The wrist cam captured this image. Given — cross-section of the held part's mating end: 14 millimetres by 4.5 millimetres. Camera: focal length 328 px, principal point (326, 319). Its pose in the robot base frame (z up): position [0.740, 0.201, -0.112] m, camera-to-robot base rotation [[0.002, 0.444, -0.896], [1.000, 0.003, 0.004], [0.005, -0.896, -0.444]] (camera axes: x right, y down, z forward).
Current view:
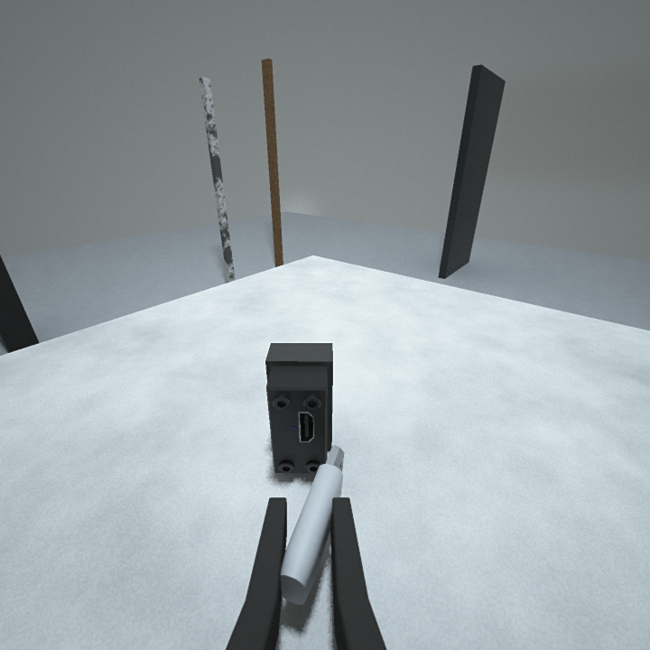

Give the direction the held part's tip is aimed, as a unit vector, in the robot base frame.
[-0.95, 0.31, 0.03]
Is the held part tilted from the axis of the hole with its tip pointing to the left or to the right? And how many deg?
right, 18.1 degrees
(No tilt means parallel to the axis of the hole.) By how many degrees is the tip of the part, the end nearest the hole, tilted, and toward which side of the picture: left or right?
18.1° to the right
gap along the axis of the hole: 7 mm
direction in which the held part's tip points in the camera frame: [0.31, -0.45, 0.84]
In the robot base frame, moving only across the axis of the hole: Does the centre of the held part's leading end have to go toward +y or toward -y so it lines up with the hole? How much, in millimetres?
-y, 12 mm
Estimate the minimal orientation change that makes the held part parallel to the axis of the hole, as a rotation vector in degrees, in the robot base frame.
[0, -2, 18]
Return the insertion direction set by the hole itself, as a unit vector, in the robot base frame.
[-1.00, 0.00, 0.00]
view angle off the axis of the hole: 44.7 degrees
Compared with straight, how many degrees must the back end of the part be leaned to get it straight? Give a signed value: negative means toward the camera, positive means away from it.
-1.9°
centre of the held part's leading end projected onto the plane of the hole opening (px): (337, 443)
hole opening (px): (306, 427)
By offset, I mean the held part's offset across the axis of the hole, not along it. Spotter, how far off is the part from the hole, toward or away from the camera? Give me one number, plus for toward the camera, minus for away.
-8 mm
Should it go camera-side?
Yes.
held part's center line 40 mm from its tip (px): (296, 577)
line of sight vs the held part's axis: 52.6 degrees
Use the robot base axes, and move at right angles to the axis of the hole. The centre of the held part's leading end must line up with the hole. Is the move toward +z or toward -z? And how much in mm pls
+z, 8 mm
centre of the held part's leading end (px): (337, 459)
